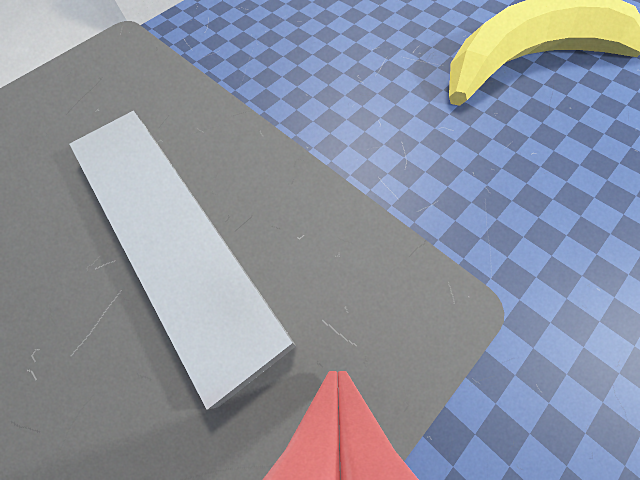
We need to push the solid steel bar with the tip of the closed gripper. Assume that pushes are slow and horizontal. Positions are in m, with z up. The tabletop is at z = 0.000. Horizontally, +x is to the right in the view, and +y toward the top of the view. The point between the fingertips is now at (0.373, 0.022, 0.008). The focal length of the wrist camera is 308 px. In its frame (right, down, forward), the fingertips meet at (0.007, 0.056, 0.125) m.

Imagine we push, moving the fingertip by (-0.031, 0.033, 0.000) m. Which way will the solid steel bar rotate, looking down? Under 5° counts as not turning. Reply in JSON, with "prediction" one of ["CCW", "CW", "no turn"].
{"prediction": "no turn"}
